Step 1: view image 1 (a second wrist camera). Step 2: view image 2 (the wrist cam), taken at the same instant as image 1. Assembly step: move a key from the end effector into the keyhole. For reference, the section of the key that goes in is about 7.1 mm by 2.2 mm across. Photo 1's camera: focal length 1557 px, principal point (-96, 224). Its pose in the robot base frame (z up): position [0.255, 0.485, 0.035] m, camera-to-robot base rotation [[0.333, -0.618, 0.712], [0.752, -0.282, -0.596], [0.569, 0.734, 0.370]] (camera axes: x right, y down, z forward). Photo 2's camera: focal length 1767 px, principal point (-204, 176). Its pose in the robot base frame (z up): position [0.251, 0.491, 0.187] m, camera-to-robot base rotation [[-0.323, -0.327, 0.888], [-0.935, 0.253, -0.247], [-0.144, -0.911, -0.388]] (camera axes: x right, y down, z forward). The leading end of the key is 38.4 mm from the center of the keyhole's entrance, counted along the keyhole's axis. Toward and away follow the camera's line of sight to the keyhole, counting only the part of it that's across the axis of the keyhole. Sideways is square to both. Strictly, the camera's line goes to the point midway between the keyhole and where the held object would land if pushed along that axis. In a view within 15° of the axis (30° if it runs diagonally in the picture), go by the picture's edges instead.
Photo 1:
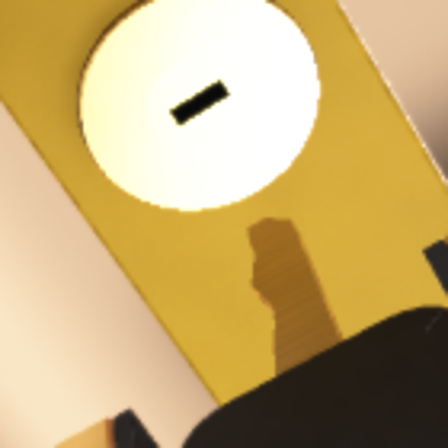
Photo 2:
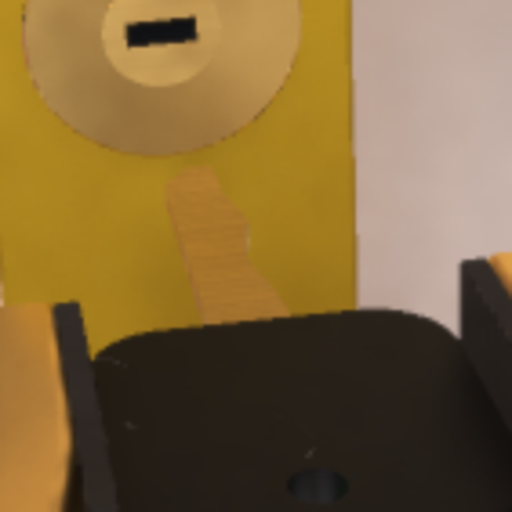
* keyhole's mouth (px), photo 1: (199, 102)
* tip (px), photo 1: (260, 231)
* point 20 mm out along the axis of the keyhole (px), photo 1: (230, 166)
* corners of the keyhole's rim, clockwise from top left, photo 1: (167, 110), (220, 77), (232, 95), (178, 127)
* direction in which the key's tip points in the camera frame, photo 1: [0.05, -0.44, 0.90]
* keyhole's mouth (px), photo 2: (161, 32)
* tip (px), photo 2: (199, 176)
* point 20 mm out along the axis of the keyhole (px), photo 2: (178, 95)
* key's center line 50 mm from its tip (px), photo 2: (315, 496)
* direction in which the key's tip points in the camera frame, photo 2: [0.05, -0.44, 0.90]
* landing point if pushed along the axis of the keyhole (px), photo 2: (161, 40)
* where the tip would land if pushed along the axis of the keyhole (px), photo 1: (195, 96)
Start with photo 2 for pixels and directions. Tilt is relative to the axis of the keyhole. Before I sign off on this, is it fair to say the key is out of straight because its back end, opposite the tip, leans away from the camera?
Yes
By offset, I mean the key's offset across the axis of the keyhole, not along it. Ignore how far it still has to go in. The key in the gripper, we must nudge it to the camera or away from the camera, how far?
To the camera, 1 mm.
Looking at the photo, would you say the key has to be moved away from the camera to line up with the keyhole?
No
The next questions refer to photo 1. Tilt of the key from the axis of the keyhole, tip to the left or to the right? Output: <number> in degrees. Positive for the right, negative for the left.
+3
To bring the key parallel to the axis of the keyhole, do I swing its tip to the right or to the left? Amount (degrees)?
left, 3°
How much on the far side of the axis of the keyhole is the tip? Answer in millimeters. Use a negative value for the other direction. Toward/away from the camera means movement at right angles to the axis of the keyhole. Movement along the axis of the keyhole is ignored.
-1
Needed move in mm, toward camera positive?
-1 mm
